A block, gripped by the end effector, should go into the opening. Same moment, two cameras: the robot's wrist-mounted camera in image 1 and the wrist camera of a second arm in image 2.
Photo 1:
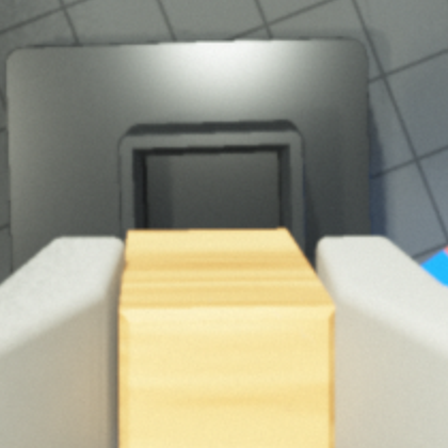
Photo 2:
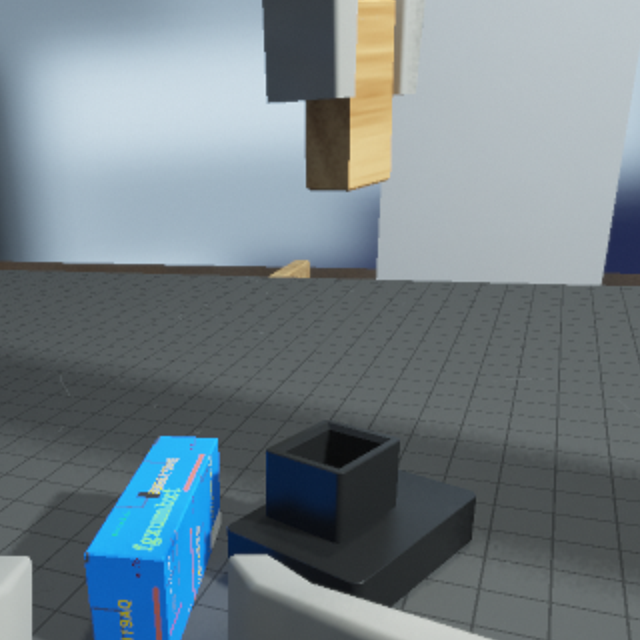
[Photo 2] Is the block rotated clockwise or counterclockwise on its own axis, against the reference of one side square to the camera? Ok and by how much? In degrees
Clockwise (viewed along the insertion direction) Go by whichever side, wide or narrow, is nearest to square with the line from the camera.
Clockwise, 35°
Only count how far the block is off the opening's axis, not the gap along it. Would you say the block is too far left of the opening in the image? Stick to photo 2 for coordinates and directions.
No
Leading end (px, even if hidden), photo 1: [207, 286]
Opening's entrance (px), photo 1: [212, 211]
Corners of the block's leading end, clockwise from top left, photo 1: [135, 237], [278, 235], [278, 336], [135, 338]
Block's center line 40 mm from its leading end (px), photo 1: [225, 371]
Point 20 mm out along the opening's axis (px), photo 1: [212, 227]
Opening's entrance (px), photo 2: [333, 443]
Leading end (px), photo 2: [348, 185]
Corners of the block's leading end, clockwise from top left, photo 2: [310, 190], [348, 180], [385, 181], [348, 191]
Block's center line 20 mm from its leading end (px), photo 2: [348, 110]
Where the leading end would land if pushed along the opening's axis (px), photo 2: [339, 445]
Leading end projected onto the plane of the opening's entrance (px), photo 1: [211, 198]
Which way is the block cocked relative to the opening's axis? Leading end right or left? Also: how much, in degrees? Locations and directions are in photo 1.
Left, 3°
